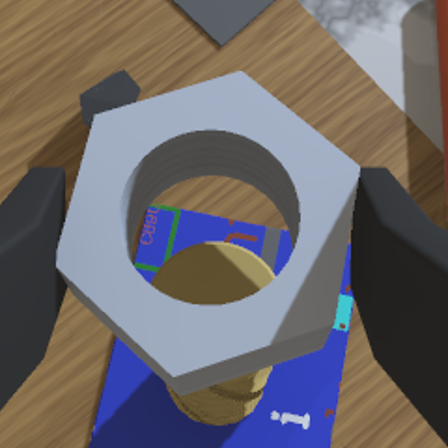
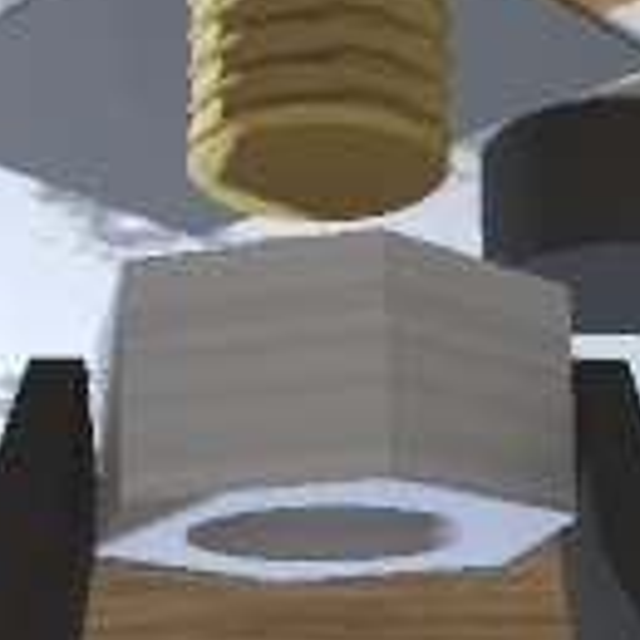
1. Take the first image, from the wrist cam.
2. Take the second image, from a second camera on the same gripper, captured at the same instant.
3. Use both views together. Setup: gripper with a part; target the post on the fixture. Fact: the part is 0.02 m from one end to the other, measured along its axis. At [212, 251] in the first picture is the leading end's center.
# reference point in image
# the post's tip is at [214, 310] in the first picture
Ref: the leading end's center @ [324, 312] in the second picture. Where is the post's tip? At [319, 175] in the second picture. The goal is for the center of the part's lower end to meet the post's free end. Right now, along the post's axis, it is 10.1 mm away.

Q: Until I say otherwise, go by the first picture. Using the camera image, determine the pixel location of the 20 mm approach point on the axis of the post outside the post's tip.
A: [214, 285]
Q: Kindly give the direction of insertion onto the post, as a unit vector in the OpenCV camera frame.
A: [0.01, 0.38, 0.92]
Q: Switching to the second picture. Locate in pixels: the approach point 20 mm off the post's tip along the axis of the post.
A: [320, 394]
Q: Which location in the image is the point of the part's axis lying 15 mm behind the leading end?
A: [326, 475]
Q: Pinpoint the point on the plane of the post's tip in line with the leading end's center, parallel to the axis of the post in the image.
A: [324, 207]
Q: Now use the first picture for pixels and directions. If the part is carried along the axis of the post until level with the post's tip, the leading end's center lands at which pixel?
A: [212, 266]
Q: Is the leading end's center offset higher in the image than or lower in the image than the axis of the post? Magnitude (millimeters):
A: 7.2 mm higher
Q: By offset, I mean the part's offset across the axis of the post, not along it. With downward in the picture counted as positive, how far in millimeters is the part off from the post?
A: -7.2 mm
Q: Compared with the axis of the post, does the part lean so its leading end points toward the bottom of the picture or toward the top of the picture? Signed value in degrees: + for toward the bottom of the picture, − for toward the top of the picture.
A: 1
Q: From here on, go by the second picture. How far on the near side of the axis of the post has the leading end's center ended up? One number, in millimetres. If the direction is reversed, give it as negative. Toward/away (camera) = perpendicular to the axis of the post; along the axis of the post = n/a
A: -7.2
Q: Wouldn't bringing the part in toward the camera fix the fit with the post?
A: Yes
